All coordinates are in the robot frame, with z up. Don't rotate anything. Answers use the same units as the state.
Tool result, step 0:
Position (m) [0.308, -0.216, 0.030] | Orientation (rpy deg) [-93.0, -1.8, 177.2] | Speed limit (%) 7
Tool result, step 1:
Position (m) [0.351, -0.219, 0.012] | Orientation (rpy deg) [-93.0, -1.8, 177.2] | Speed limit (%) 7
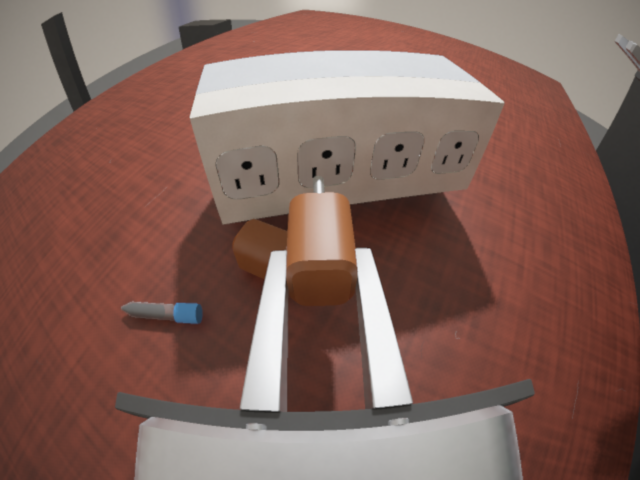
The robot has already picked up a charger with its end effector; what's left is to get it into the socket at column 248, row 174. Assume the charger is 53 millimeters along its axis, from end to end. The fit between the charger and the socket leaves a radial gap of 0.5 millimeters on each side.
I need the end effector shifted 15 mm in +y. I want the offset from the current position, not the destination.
[0.000, 0.015, 0.000]
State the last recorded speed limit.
7%
